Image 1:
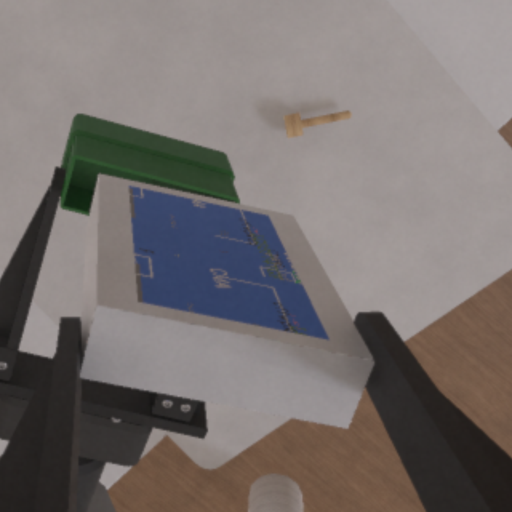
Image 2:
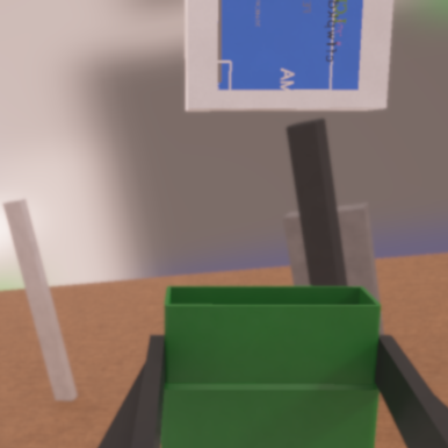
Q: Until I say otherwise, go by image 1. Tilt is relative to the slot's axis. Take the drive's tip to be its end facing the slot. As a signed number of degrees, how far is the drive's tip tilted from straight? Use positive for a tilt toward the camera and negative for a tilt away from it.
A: -2°

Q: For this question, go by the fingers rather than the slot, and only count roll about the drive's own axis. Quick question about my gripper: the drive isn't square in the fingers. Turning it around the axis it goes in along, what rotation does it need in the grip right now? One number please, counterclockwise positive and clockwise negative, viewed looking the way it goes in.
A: 14°

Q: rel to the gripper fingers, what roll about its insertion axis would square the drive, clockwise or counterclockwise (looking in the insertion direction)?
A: counterclockwise

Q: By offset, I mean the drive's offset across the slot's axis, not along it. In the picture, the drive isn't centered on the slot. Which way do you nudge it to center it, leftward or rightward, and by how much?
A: Leftward, 11.5 mm

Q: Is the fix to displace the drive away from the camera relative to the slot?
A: Yes

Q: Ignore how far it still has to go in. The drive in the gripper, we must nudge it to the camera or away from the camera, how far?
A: Away from the camera, 13.7 mm.

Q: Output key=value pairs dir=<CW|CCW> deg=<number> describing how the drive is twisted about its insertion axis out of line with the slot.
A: dir=CCW deg=3

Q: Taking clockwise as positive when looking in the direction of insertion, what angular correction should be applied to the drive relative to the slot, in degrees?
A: 3°

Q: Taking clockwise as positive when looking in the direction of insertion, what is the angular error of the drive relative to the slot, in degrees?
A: -3°
